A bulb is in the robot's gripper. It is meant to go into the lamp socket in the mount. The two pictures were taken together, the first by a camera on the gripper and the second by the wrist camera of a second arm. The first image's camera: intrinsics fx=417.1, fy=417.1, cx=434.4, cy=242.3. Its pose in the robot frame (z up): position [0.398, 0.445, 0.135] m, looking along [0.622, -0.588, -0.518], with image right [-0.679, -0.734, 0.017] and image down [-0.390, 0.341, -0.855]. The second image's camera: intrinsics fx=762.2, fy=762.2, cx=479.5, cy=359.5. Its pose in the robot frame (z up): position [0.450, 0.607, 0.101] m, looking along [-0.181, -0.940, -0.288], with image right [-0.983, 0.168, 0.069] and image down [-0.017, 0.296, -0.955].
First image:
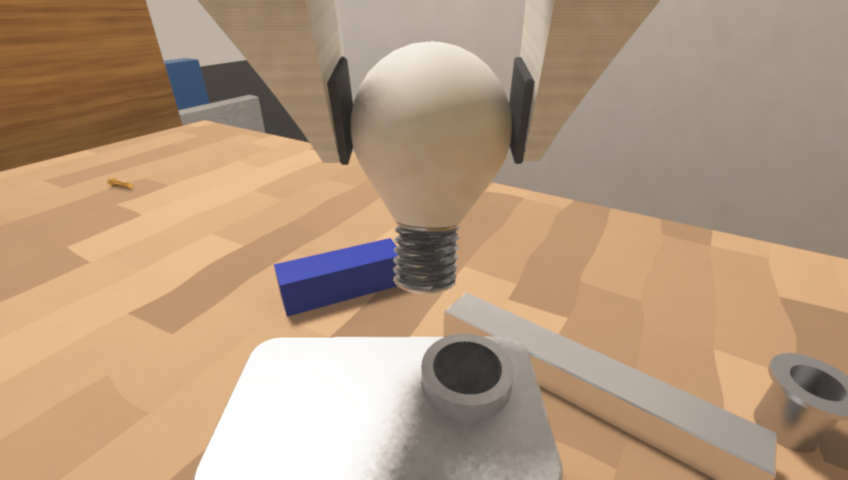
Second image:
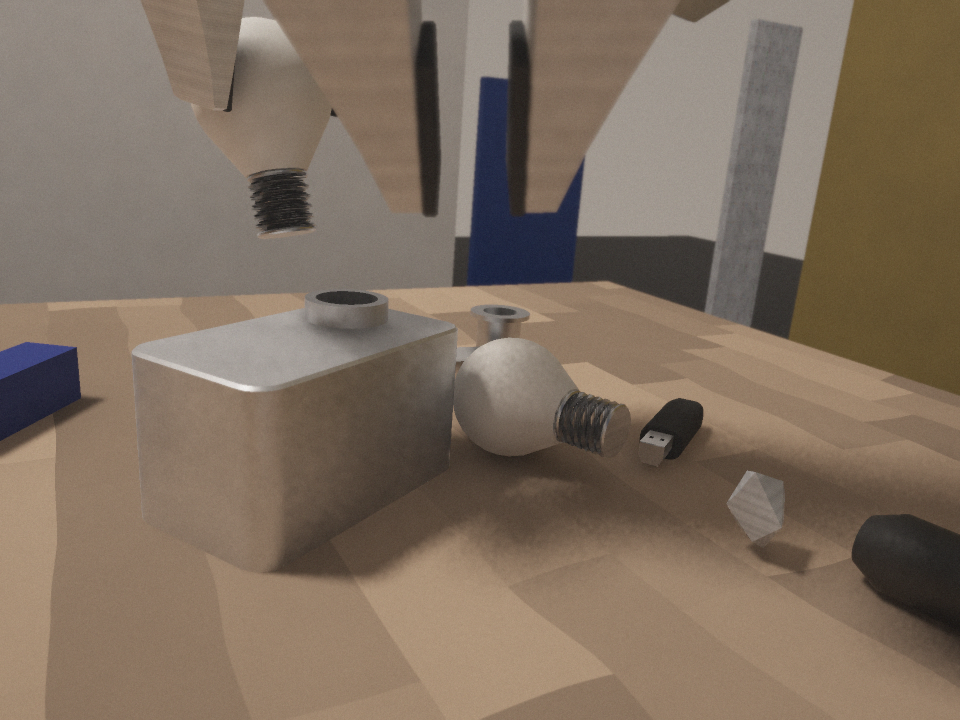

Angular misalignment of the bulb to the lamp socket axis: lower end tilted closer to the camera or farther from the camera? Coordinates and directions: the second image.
closer
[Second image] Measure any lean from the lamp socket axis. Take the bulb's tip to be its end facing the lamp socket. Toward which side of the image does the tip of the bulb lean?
Right
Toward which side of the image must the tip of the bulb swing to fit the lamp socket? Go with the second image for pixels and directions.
Left
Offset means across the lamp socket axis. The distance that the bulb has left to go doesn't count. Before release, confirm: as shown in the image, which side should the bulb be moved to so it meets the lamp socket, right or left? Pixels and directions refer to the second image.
Right
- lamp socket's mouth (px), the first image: (467, 366)
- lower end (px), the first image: (424, 282)
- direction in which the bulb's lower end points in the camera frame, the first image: [-0.05, 0.96, 0.26]
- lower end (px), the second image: (287, 234)
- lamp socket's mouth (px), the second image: (347, 297)
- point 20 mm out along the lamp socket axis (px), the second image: (348, 229)
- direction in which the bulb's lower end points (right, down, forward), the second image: [0.15, 0.98, 0.11]
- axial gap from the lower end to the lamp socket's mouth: 18 mm
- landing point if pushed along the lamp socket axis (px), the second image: (287, 295)
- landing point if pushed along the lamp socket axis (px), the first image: (424, 332)
